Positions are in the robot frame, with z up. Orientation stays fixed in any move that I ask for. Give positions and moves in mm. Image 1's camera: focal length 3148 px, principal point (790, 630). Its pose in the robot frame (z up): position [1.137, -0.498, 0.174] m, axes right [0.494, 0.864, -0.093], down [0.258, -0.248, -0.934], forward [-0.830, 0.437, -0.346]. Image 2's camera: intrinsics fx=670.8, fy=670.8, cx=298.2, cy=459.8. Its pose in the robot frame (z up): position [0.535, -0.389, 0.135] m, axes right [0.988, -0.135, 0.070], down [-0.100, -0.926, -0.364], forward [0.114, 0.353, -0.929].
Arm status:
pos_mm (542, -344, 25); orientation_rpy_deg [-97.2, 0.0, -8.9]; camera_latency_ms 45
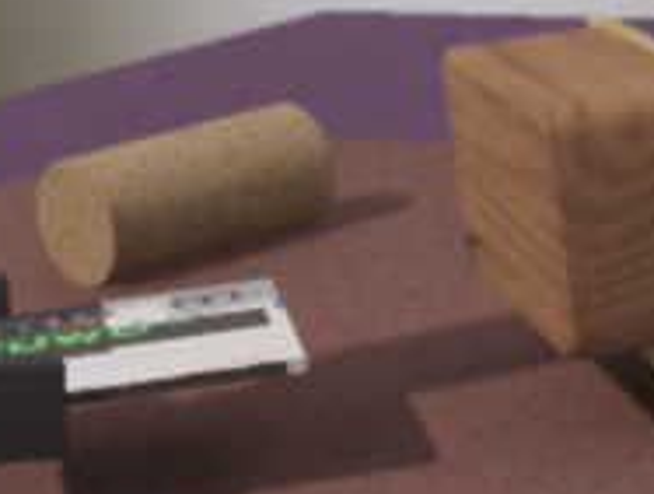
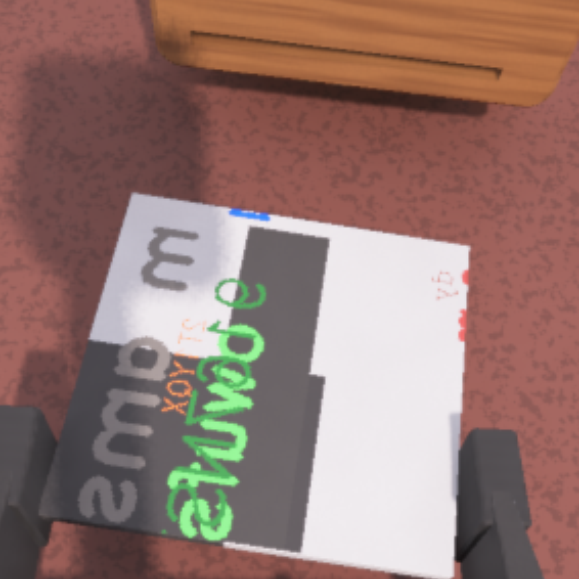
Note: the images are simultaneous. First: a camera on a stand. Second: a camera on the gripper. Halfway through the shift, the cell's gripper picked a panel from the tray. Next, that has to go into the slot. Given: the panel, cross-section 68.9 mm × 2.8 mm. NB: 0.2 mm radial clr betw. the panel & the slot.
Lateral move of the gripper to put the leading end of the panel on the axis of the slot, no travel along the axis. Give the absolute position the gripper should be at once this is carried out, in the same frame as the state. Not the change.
(548, -345, 30)
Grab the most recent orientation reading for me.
[-97.2, 0.0, -8.9]
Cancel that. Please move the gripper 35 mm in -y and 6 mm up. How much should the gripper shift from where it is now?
(0, -35, 6)
